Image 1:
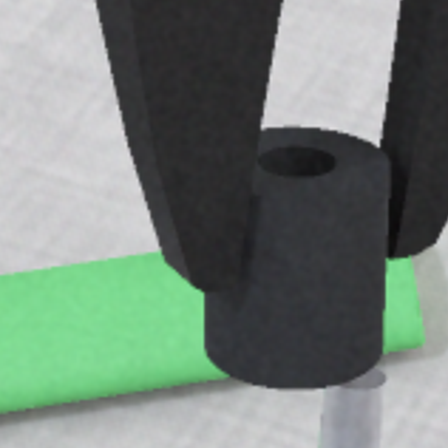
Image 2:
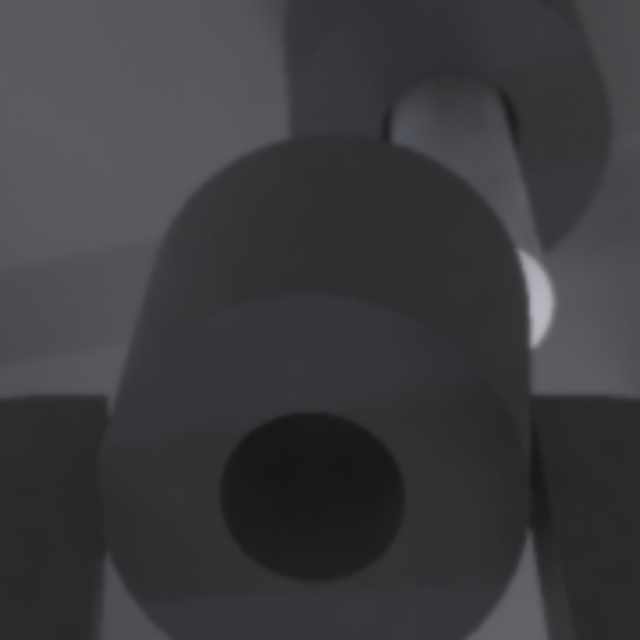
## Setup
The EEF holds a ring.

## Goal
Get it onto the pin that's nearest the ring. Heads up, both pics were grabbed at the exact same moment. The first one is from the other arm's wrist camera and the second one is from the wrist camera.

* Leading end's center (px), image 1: (294, 348)
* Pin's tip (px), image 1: (356, 376)
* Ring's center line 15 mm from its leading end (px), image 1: (296, 215)
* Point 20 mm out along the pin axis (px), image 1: (373, 198)
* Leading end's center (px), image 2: (338, 312)
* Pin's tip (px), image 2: (486, 304)
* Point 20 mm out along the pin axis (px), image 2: (521, 470)
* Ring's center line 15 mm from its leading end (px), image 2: (320, 441)
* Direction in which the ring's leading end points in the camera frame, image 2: [0.09, -0.32, 0.94]
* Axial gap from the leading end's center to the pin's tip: 4.1 mm
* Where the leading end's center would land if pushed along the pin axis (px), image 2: (335, 282)
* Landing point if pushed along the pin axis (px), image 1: (291, 384)
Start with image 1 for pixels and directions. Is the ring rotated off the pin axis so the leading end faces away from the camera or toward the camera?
Away
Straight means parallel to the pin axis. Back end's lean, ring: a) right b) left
b
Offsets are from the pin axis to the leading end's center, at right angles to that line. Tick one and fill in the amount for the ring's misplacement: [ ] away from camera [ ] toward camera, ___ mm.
Toward camera, 3.5 mm
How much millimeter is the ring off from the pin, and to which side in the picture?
6.6 mm to the left
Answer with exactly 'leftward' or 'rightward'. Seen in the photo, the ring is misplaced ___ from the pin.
leftward
